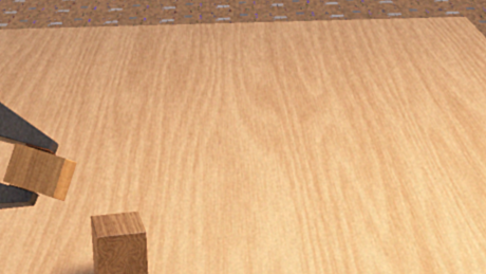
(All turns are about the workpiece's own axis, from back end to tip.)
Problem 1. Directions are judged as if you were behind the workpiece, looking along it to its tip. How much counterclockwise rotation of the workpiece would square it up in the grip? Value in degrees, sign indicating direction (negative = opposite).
+11
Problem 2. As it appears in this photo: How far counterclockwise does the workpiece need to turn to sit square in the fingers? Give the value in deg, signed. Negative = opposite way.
-11
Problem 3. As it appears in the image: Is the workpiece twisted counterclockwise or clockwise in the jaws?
Counterclockwise
